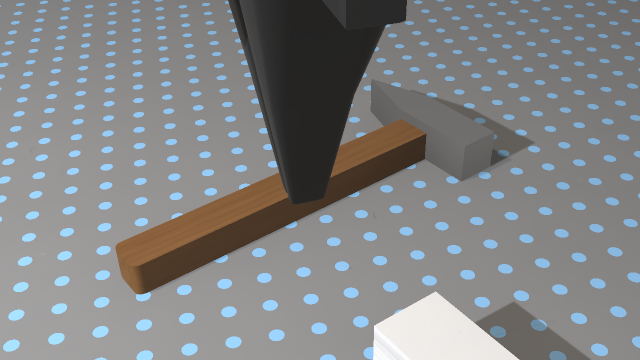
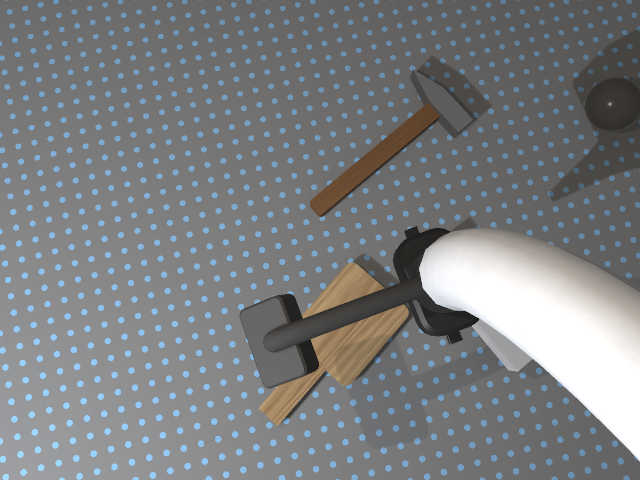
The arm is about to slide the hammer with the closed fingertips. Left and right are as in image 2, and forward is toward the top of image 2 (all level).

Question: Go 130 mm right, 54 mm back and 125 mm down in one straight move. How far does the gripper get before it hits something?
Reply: About 140 mm
